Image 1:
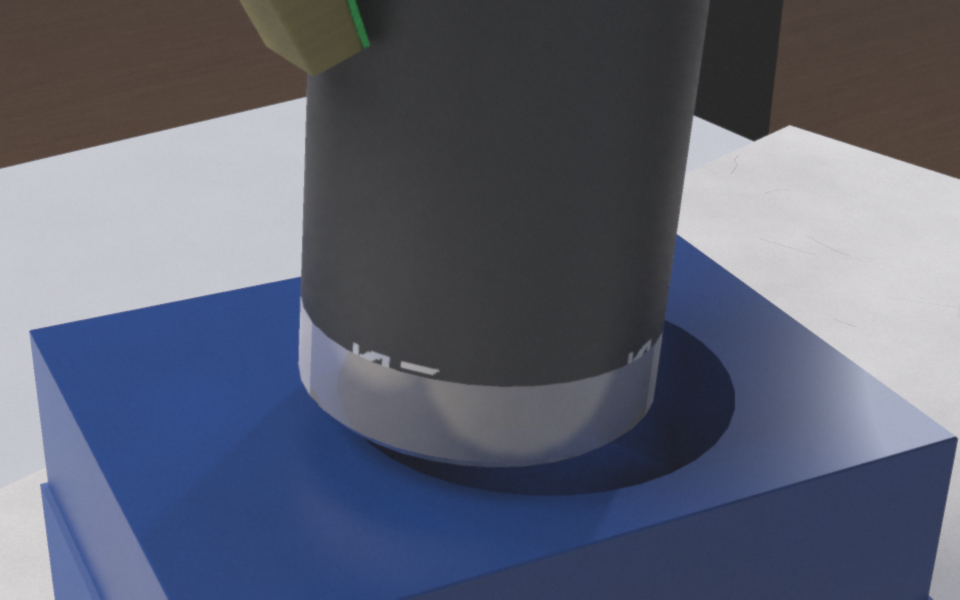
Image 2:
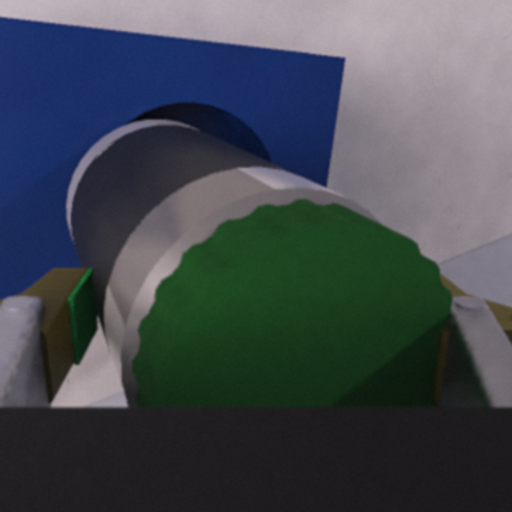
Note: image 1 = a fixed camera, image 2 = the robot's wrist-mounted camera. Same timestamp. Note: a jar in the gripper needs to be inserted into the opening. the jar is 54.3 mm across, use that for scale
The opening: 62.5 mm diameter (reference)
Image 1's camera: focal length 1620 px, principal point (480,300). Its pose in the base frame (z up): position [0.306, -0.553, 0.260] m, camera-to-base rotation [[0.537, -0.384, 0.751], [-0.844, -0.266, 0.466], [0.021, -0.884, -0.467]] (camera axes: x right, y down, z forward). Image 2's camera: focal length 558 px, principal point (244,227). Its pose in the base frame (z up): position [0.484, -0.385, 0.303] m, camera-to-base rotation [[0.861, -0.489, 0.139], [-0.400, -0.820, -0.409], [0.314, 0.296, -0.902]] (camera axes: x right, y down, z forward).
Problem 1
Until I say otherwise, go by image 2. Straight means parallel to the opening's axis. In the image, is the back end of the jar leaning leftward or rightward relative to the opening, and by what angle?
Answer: Rightward, 3.7°
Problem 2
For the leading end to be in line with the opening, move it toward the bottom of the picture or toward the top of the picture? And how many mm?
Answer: 0 mm
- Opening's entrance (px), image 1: (535,382)
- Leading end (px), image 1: (476,379)
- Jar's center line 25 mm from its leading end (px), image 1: (489,230)
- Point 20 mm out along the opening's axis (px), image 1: (540,268)
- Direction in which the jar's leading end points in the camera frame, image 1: [-0.08, 0.90, 0.44]
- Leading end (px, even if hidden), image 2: (155,205)
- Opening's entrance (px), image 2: (187,199)
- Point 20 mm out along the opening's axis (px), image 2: (202,216)
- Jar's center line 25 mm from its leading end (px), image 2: (176,228)
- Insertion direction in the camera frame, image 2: [-0.31, -0.30, 0.90]
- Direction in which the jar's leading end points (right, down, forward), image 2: [-0.37, -0.29, 0.88]
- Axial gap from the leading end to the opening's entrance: 4 mm
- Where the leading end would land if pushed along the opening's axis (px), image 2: (153,202)
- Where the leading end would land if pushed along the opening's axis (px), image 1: (476,401)
